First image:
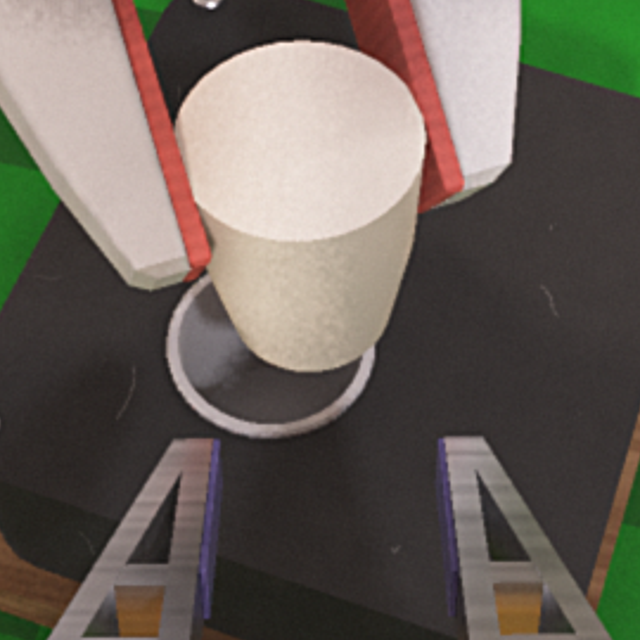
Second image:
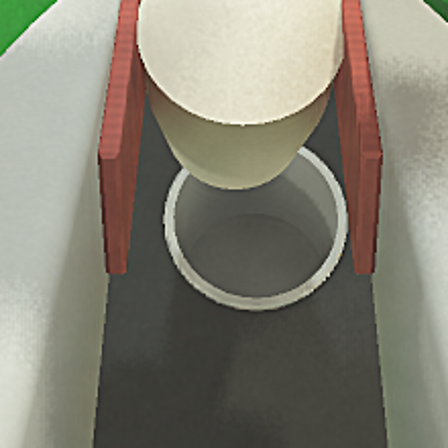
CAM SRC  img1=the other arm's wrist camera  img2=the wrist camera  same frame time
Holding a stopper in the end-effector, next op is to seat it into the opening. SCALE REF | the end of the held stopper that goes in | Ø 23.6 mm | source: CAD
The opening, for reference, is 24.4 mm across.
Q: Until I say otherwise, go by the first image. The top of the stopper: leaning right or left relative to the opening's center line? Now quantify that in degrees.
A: 3 degrees left
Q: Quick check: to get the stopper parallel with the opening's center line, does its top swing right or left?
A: right
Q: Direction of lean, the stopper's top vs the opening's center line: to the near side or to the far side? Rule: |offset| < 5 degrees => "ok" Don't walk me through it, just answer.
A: ok
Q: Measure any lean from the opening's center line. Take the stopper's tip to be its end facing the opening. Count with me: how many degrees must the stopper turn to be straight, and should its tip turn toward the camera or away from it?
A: 2 degrees, away from the camera.
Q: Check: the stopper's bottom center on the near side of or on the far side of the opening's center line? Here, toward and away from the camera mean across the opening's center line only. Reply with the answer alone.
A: near side
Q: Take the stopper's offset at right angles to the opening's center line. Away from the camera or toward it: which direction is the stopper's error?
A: Toward the camera.
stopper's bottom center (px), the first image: x=310, y=301
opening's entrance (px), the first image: x=271, y=340
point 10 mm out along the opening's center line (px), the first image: x=269, y=301
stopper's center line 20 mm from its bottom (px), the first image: x=303, y=199
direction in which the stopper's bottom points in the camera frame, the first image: [0.01, 0.48, 0.88]
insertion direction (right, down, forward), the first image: [-0.04, 0.45, 0.89]
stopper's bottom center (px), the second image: x=234, y=124
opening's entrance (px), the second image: x=255, y=216
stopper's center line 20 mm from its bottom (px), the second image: x=239, y=62
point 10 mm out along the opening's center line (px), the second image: x=256, y=190
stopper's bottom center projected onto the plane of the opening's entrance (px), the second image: x=234, y=176
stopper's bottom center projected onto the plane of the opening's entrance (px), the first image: x=310, y=374
